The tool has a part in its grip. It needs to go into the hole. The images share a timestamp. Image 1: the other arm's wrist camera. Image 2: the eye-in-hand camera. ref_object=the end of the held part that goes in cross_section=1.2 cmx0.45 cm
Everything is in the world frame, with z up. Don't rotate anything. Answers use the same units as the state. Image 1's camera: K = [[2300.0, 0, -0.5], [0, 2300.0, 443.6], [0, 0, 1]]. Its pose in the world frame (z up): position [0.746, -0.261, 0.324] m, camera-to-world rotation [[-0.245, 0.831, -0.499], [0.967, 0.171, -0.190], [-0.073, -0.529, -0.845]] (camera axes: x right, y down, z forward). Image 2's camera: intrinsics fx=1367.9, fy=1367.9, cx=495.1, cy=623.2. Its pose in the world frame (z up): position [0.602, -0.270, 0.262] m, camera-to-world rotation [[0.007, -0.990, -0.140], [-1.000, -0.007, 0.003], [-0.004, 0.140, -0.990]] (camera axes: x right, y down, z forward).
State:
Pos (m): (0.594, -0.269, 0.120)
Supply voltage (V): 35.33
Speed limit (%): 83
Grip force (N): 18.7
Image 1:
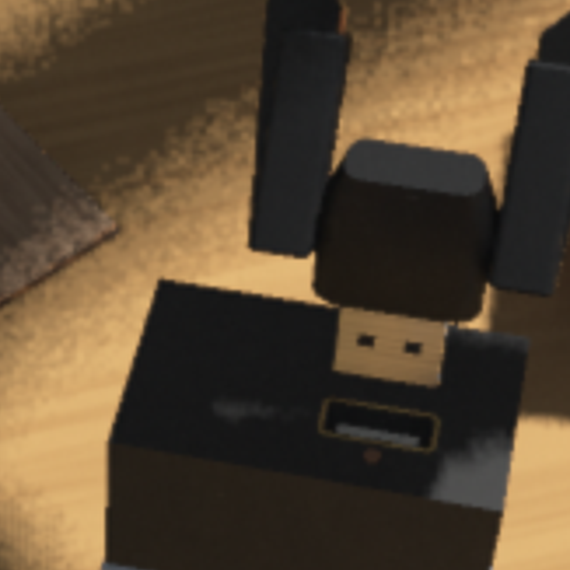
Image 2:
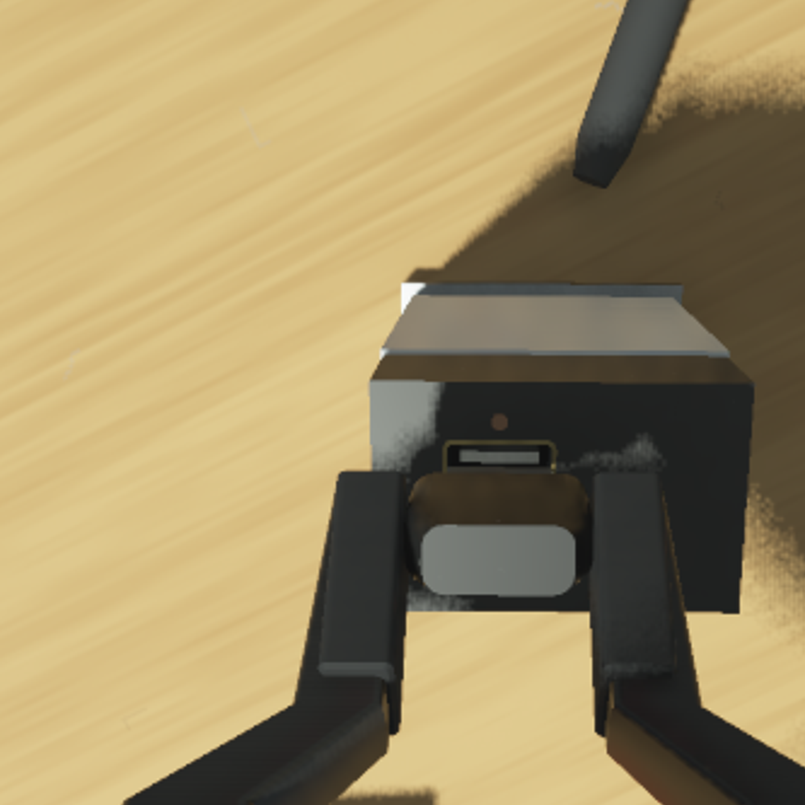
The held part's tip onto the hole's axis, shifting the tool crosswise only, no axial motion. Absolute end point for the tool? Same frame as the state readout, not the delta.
(0.594, -0.269, 0.120)
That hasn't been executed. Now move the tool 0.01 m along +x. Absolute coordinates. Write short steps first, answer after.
Now at (0.594, -0.269, 0.120)
Move by (0.010, 0.000, 0.000)
x: 0.594 + 0.010 = 0.604
y: -0.269 + 0.000 = -0.269
z: 0.120 + 0.000 = 0.120
Answer: (0.604, -0.269, 0.120)
